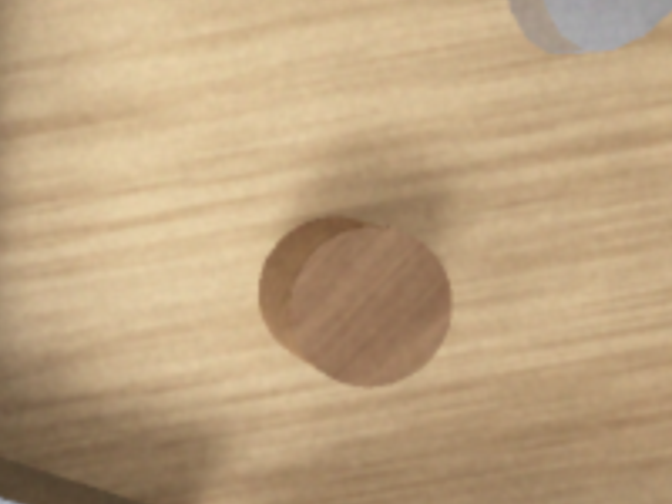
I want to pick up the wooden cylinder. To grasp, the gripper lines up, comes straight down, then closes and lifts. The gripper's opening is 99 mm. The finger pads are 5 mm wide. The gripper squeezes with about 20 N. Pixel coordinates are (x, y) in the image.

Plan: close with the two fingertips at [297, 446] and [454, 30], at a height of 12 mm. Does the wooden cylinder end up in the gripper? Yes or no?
Yes
